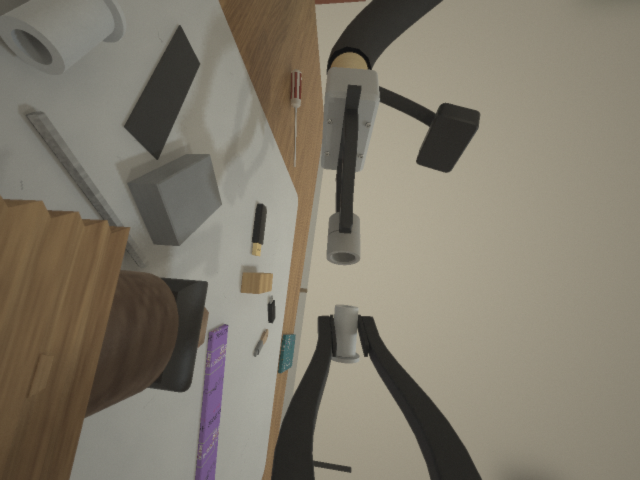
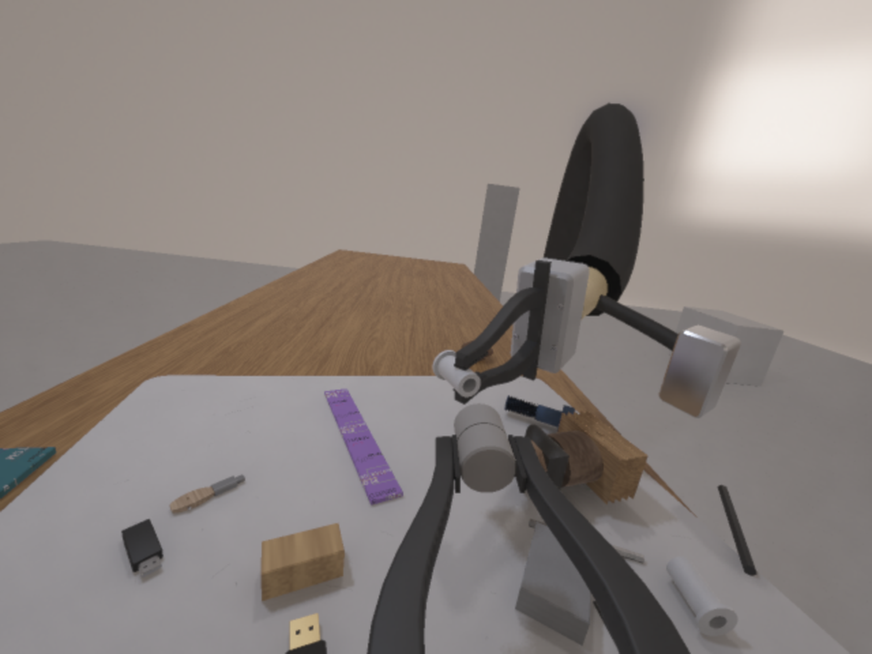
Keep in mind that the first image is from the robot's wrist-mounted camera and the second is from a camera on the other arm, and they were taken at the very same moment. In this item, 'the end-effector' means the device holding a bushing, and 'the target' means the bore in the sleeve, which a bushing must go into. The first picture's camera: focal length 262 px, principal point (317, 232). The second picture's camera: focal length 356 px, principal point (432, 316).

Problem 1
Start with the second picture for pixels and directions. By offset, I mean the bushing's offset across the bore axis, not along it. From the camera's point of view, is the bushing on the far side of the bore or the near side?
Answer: The near side

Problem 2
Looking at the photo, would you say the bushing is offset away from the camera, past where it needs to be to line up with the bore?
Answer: No

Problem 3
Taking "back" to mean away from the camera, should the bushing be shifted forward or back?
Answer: back

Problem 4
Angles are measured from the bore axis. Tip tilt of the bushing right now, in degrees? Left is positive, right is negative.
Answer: -22°
